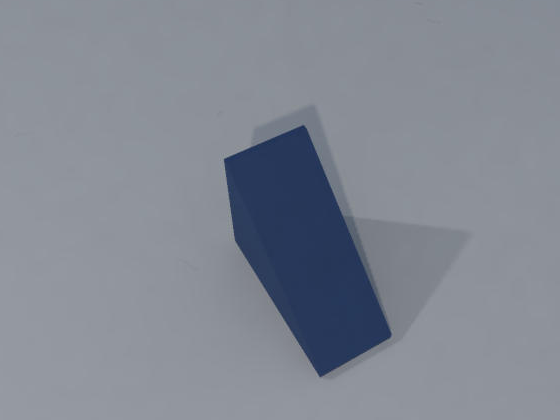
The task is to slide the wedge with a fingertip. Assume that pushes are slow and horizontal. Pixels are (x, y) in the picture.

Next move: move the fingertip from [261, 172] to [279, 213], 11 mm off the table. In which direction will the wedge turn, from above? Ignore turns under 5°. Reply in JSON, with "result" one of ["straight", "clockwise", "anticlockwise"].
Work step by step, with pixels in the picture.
In the picture, it goes mostly down.
The center of mass is at [297, 244]. Projected to the push's height, it's at [296, 252].
The push's line passes through the center of mass.
Pushing down, through the center of mass, slides it with almost no turn.
Answer: {"result": "straight"}
